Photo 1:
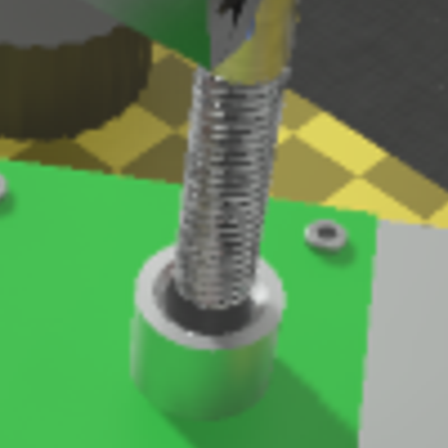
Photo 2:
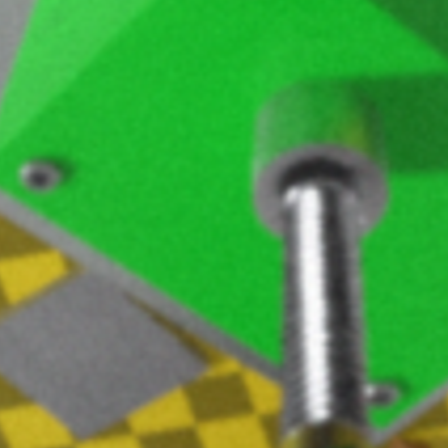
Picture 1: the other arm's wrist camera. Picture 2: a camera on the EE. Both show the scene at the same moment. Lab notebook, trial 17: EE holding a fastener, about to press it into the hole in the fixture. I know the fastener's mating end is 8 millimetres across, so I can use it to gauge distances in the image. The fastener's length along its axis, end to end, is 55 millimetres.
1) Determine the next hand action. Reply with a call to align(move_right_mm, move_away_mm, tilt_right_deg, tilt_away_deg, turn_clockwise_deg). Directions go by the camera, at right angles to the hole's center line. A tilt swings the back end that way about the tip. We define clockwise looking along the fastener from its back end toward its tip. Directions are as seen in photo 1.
align(-0.2, -0.2, 0, 0, 0)
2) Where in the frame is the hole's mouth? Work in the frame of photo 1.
[210, 293]
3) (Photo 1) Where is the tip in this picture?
[213, 280]
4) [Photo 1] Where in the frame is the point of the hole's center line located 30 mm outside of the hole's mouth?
[242, 53]
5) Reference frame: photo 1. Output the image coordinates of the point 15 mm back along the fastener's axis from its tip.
[229, 167]
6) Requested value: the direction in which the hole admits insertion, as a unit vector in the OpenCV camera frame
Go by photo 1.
[-0.05, 0.62, 0.78]
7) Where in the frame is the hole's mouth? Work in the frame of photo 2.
[320, 196]
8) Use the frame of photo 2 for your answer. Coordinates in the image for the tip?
[320, 207]
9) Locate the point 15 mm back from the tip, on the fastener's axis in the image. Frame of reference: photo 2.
[323, 323]
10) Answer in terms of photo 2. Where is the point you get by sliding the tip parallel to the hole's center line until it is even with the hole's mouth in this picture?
[320, 195]
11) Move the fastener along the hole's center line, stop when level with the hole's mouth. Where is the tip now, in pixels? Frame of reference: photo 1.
[211, 292]
